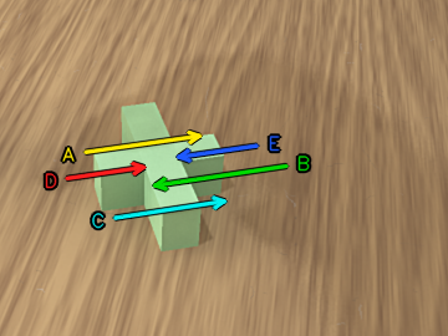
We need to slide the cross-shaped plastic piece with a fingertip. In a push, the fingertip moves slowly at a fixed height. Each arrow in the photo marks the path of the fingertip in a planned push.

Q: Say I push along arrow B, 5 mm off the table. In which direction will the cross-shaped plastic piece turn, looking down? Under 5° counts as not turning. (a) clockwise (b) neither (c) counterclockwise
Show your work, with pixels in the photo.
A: The push goes from (286, 166) to (155, 185).
In the photo, it goes mostly left.
The center of mass is at (157, 172). Projected to the push's height, it's at (157, 184).
The push's line passes through the center of mass.
Pushing left, through the center of mass, slides it with almost no turn.
Answer: b
